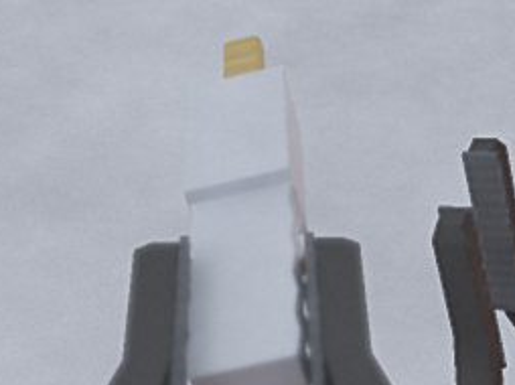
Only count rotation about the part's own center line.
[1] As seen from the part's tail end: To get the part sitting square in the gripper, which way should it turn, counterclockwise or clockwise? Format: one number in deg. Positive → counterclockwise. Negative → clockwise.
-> -13

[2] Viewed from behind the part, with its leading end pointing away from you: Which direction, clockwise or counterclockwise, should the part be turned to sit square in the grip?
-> Clockwise

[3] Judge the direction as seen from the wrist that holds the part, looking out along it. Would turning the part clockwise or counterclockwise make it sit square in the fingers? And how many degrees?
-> Clockwise, 13°
